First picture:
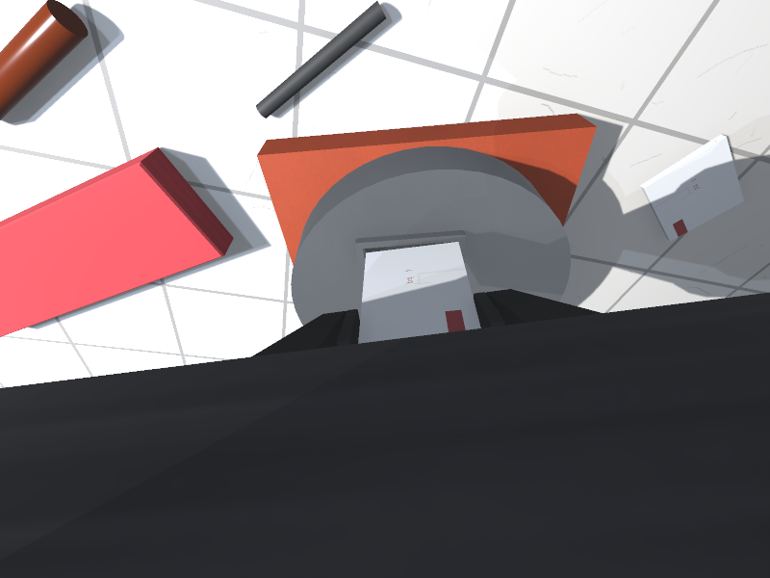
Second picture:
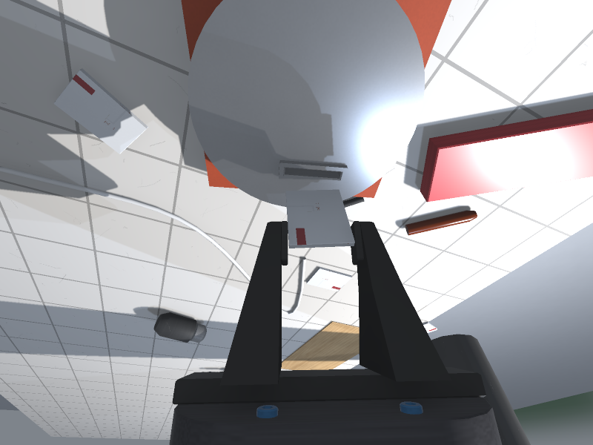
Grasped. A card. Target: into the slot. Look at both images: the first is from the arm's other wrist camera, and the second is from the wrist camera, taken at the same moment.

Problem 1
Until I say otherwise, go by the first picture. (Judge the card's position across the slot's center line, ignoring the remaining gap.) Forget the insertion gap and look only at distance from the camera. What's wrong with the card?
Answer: Too close to the camera.
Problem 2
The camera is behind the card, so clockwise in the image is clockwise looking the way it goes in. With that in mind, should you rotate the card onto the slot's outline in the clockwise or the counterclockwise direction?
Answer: Rotate it in the clockwise direction.
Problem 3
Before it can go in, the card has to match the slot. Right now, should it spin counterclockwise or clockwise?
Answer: clockwise
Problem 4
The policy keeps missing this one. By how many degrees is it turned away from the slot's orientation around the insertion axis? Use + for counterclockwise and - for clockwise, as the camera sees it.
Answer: 5°
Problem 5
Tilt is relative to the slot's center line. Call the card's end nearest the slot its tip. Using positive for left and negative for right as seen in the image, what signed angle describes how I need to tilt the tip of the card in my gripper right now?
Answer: 2°
